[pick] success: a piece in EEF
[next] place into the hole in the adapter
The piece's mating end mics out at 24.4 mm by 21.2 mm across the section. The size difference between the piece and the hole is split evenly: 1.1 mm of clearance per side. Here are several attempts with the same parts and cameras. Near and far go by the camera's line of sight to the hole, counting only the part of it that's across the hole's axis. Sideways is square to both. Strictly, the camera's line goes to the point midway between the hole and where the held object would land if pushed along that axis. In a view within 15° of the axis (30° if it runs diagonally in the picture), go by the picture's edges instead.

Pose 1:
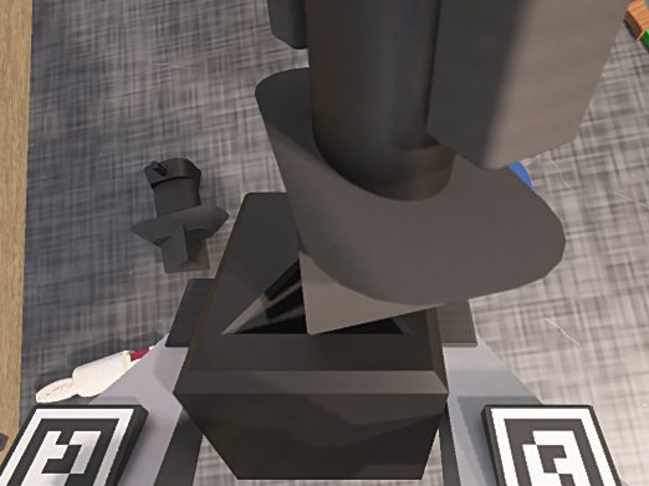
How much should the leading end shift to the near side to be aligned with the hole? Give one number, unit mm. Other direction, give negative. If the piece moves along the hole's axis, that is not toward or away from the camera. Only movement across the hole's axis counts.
-0.8
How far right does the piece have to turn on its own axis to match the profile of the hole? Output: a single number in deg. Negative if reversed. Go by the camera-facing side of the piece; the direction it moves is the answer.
-18
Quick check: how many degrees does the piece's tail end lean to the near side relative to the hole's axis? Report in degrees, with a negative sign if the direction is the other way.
0
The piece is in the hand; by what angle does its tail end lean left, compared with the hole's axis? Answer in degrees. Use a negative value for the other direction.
-3
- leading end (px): (367, 290)
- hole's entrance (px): (321, 293)
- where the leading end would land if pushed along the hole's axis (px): (367, 293)
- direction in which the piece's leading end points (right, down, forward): [-0.05, 0.67, 0.74]

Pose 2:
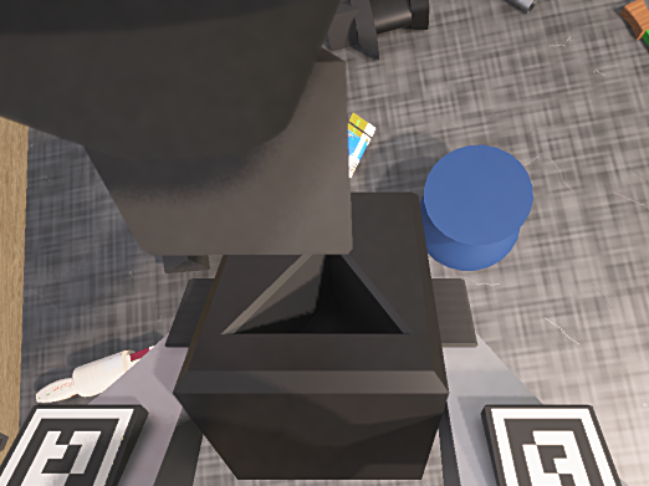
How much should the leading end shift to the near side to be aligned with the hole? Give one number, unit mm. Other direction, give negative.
-4.2
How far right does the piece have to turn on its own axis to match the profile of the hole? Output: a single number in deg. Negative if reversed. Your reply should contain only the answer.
-1
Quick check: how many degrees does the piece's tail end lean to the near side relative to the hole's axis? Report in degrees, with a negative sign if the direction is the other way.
0
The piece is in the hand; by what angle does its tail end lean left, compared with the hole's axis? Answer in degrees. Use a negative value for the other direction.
0
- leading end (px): (259, 220)
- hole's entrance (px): (321, 293)
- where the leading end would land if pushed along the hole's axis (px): (284, 318)
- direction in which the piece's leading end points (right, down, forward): [0.00, 0.67, 0.74]

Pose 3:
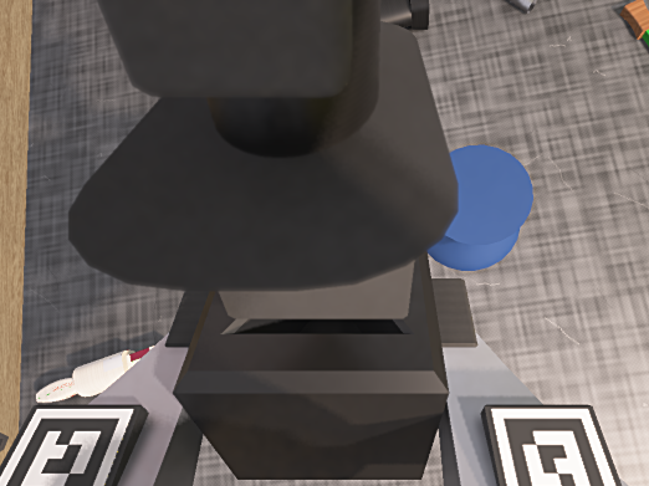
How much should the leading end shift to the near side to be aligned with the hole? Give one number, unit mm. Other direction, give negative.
-6.6
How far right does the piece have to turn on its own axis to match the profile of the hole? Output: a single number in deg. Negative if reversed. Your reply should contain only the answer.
0
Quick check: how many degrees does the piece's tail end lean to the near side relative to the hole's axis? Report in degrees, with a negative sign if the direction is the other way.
0
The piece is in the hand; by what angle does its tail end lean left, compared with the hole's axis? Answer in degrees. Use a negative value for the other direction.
0
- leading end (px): (322, 284)
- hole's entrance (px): (321, 293)
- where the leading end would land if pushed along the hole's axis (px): (327, 321)
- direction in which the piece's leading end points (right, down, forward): [0.00, 0.67, 0.74]

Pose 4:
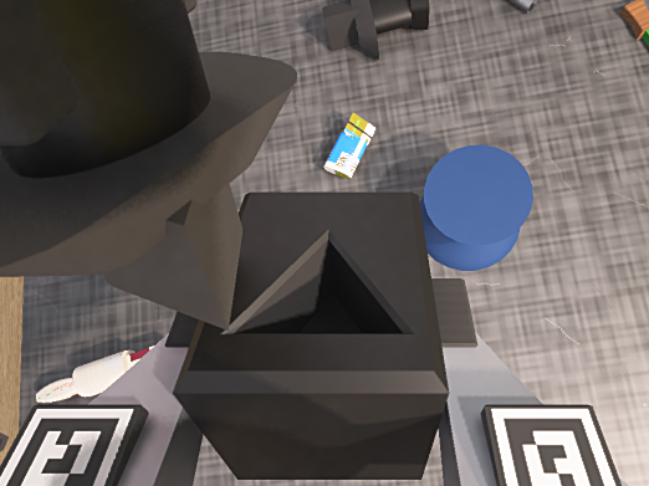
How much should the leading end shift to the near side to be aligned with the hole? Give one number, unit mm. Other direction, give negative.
8.1
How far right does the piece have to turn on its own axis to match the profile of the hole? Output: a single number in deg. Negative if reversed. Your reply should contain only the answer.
23
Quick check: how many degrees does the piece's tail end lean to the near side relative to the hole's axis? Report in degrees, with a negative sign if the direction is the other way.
0
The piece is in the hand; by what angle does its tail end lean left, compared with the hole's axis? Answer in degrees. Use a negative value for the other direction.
0
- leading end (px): (196, 281)
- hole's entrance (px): (321, 293)
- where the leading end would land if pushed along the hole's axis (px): (201, 292)
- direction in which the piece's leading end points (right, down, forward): [0.00, 0.67, 0.74]

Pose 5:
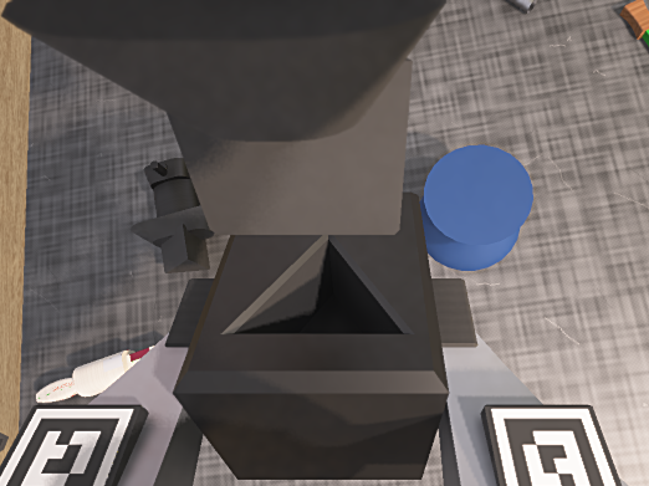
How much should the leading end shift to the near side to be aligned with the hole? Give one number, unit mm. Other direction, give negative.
0.0
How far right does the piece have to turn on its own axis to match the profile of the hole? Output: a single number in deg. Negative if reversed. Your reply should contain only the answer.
0
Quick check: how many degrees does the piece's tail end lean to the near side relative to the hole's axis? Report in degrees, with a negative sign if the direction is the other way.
0
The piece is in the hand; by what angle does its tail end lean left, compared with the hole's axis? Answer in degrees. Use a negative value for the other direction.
0
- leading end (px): (310, 205)
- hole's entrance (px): (321, 293)
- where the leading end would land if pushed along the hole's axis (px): (321, 293)
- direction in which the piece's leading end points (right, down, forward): [0.00, 0.67, 0.74]

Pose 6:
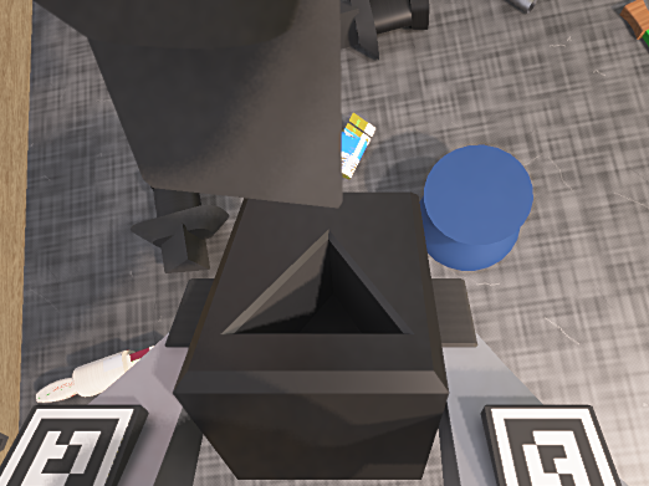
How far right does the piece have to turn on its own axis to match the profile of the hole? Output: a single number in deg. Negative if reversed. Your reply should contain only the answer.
9
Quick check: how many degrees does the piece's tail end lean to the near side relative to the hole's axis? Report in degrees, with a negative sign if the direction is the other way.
-3
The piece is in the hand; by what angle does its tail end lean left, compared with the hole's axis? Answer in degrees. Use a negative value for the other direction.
-3
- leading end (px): (262, 172)
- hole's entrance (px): (321, 293)
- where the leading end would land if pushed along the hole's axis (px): (289, 294)
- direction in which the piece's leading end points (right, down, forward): [-0.03, 0.72, 0.70]

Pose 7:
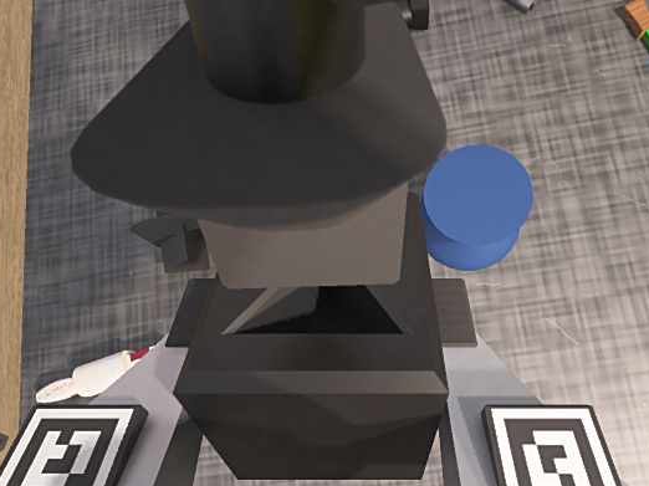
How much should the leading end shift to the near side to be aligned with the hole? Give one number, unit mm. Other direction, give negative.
-2.3
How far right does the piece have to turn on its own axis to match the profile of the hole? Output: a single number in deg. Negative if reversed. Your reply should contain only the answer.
-3
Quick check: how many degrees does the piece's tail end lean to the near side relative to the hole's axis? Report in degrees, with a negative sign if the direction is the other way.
0
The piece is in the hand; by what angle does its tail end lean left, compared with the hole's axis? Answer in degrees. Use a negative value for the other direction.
0
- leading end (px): (314, 254)
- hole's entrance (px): (321, 293)
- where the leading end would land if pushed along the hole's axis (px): (321, 303)
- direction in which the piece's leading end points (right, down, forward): [0.00, 0.67, 0.74]

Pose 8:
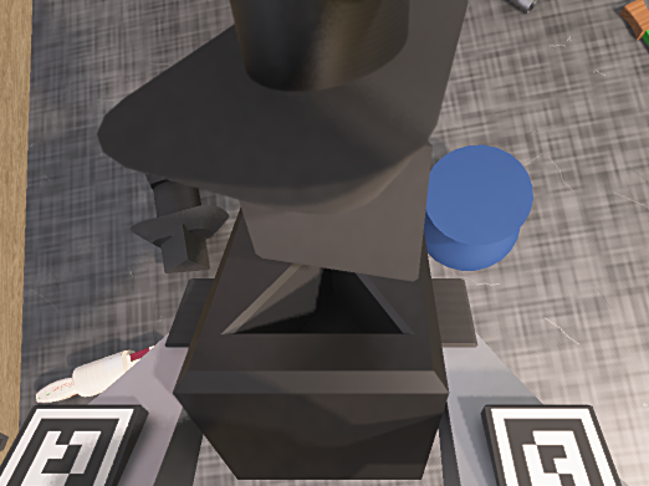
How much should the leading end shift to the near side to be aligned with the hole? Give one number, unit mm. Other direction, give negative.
0.3
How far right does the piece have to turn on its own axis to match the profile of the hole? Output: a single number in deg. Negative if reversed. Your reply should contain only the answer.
13
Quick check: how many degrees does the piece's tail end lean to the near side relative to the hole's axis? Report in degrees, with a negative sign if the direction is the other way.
1
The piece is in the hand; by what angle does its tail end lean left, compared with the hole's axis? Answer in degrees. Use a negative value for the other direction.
1
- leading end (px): (347, 240)
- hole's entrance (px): (321, 293)
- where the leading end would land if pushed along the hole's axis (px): (349, 289)
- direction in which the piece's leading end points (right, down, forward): [0.02, 0.65, 0.76]
